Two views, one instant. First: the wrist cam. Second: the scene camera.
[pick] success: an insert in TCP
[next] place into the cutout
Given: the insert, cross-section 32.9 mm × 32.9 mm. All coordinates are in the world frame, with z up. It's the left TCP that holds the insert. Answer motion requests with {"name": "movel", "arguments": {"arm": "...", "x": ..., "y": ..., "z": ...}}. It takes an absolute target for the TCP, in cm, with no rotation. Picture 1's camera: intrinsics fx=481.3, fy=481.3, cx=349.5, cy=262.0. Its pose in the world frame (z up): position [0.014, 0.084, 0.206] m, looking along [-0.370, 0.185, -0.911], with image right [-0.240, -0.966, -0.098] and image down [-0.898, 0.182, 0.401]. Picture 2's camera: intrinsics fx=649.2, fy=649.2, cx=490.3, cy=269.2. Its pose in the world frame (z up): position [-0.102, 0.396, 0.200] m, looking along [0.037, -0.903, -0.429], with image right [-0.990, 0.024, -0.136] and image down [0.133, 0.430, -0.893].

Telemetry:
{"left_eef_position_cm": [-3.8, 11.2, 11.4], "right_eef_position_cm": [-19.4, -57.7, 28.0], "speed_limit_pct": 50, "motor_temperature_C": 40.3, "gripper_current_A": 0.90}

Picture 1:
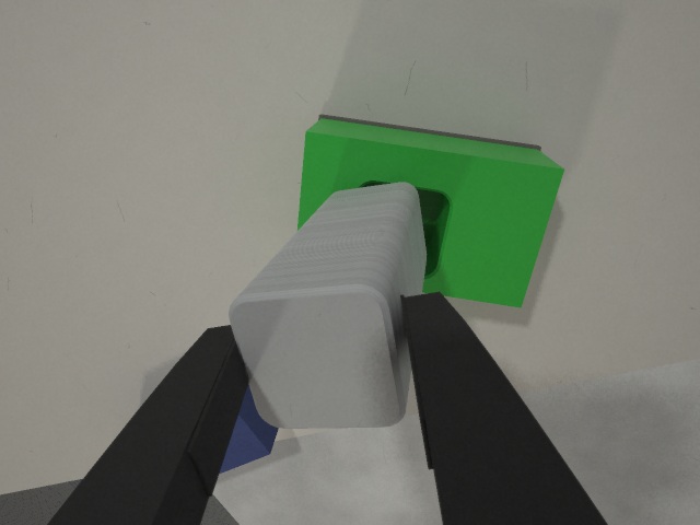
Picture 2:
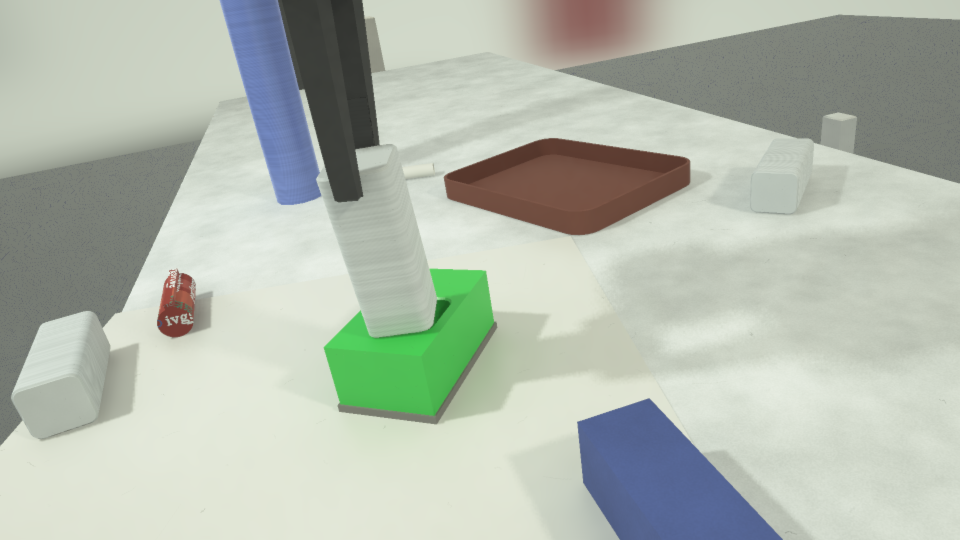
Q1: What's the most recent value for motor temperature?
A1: 40.3 C
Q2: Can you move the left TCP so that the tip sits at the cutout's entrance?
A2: {"name": "movel", "arguments": {"arm": "left", "x": -4.1, "y": 10.5, "z": 11.2}}
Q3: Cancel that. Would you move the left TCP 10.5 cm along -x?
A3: {"name": "movel", "arguments": {"arm": "left", "x": -14.3, "y": 11.2, "z": 11.4}}
